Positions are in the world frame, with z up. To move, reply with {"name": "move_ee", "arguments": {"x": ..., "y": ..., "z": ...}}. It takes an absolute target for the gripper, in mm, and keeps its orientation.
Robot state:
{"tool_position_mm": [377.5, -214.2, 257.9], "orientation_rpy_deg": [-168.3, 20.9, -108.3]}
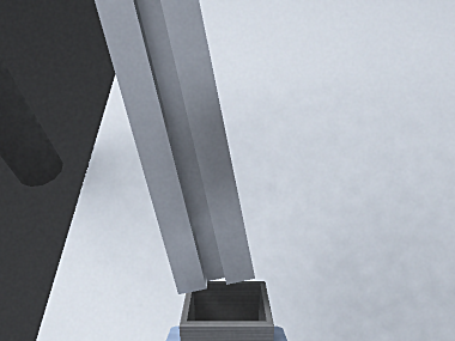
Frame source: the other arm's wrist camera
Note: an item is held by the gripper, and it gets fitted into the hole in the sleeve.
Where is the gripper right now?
[377.5, -214.2, 257.9]
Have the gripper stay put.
{"name": "move_ee", "arguments": {"x": 377.5, "y": -214.2, "z": 257.9}}
